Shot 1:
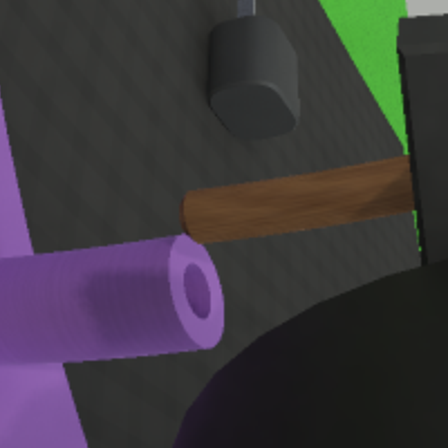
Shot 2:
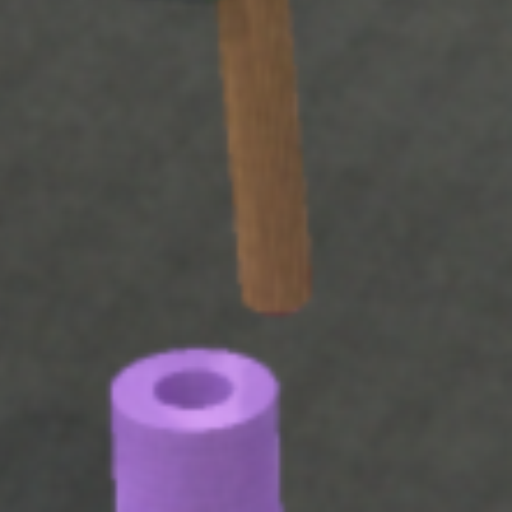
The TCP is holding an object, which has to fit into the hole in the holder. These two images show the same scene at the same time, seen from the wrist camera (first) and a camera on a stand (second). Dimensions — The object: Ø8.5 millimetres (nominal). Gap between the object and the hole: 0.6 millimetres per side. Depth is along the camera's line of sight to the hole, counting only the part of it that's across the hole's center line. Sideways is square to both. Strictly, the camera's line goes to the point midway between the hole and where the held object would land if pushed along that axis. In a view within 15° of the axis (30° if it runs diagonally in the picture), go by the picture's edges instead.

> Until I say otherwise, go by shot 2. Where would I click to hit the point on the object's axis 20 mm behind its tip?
(265, 157)

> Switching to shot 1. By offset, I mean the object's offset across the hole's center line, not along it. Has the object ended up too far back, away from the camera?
No

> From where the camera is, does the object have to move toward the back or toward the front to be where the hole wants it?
back

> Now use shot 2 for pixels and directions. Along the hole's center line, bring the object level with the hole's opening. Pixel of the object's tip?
(279, 342)

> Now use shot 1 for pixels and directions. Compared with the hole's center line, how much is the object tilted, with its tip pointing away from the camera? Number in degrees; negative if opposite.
-2.1

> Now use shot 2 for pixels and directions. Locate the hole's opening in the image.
(193, 389)

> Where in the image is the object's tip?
(278, 304)

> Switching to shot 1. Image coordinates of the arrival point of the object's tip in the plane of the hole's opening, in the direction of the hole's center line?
(156, 223)

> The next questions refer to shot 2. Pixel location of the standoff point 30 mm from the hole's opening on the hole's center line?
(184, 160)

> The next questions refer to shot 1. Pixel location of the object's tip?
(186, 218)

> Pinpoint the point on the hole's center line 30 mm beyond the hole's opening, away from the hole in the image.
(377, 257)

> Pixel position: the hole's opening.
(197, 291)

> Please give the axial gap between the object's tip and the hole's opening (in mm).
5

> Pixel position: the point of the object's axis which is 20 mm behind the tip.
(313, 200)
